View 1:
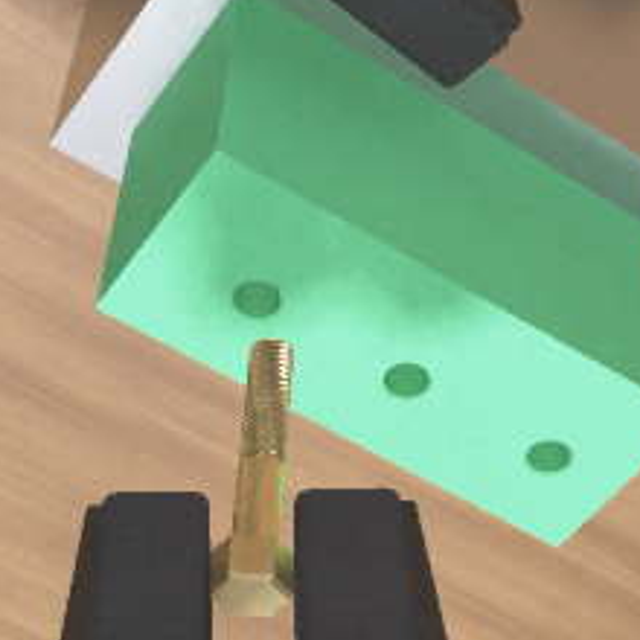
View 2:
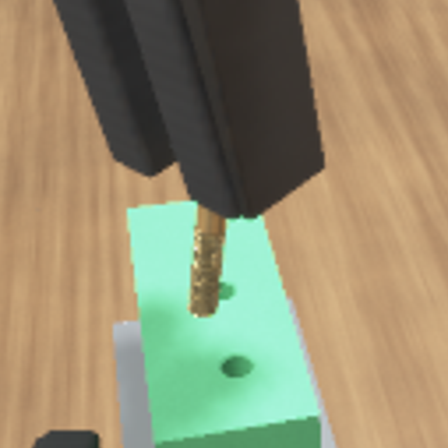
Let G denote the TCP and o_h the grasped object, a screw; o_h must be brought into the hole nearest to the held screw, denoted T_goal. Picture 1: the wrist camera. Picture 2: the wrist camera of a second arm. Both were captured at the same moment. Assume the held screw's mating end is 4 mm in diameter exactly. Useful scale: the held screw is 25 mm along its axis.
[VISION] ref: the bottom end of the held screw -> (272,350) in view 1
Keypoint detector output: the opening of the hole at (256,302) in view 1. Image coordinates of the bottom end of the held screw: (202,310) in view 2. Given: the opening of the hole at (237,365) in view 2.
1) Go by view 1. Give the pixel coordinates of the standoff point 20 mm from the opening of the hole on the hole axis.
(241,450)

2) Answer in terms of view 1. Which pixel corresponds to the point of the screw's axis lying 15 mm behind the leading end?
(258,496)

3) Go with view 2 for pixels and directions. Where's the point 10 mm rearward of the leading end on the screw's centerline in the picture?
(209,243)

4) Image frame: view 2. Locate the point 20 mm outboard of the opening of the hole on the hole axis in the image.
(225,248)

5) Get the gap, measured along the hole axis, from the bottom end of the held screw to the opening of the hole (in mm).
10.6

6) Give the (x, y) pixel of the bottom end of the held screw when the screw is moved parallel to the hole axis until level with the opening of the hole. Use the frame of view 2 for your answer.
(209,369)

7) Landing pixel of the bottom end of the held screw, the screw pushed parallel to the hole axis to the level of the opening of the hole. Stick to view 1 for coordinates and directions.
(278,275)

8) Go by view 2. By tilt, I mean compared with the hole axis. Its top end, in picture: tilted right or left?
right

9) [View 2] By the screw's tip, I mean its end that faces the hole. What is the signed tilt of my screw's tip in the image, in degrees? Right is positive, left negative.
-10°

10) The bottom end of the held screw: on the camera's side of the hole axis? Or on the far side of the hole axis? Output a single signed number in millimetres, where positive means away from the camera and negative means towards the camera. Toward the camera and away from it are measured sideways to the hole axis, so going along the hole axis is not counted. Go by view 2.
-0.2

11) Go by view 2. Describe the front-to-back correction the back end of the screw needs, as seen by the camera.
Leaning toward the camera

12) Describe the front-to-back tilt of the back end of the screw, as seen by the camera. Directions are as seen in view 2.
Leaning away from the camera
